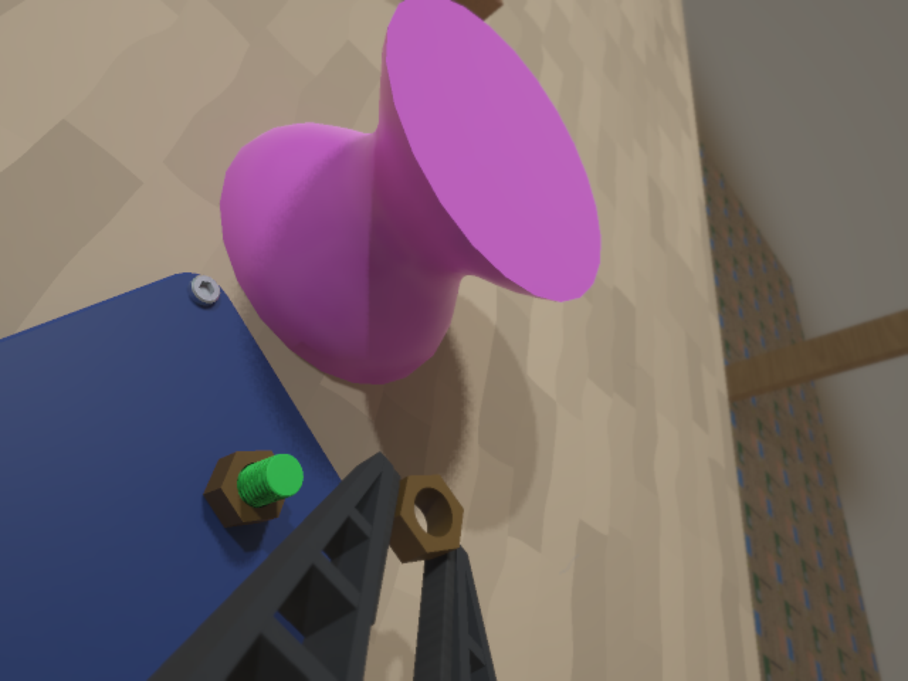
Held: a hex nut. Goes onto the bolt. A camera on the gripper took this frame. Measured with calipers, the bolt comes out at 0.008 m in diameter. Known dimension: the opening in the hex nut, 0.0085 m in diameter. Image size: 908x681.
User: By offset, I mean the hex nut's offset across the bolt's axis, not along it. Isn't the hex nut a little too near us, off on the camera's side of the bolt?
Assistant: No

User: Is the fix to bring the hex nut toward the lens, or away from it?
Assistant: Toward the lens, 12 mm.

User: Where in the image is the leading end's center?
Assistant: (408, 524)

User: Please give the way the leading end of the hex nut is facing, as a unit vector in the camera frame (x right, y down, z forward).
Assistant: [-0.66, 0.48, 0.57]

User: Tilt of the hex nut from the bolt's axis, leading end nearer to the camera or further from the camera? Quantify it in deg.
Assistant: Further, 1 degree

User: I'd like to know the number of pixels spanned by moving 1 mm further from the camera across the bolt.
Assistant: 4.8

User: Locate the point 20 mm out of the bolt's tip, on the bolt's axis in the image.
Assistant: (357, 449)

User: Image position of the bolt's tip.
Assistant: (285, 474)

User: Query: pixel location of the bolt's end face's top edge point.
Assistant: (281, 453)

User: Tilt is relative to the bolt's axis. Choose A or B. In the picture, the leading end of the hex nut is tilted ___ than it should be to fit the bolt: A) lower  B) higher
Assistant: A

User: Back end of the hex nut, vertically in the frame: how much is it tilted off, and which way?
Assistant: 9°, up

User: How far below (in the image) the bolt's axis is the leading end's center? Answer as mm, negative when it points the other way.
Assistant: 14

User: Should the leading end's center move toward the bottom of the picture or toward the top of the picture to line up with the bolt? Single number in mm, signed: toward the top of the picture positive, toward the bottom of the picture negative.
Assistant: 14

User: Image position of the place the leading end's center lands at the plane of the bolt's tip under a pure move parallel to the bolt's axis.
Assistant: (353, 536)
